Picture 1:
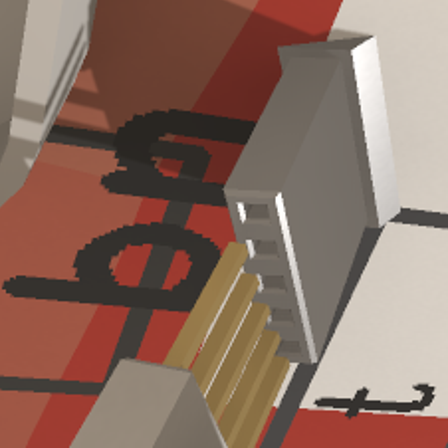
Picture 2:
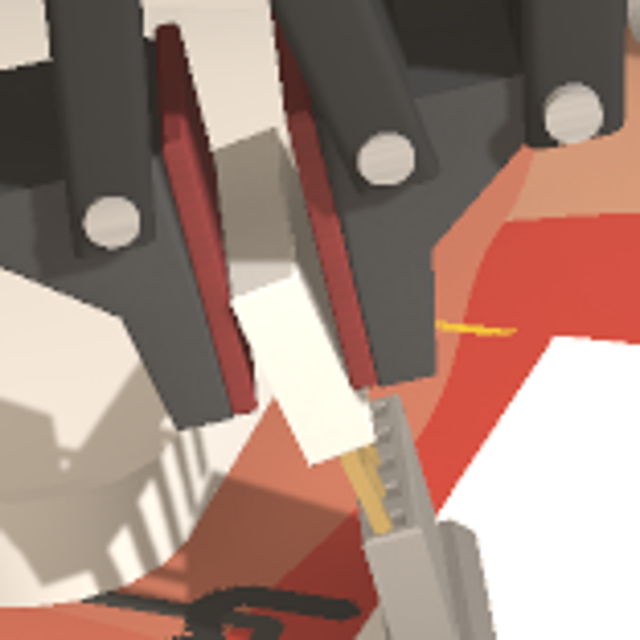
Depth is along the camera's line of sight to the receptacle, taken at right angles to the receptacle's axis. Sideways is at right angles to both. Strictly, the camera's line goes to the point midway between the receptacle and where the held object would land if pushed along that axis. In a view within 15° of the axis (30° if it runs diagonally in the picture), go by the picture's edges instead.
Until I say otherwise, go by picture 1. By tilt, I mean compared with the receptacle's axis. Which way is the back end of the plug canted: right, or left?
It's canted left.
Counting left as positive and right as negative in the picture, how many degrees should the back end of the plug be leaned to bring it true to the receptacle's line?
-4°
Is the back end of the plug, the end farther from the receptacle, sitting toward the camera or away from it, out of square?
Away from it
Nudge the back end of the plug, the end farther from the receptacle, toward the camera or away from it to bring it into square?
Toward the camera
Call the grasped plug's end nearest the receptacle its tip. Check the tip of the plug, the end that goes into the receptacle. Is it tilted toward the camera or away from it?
Toward the camera
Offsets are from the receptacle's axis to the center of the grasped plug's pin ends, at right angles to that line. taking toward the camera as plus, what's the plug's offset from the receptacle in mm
-1.6 mm
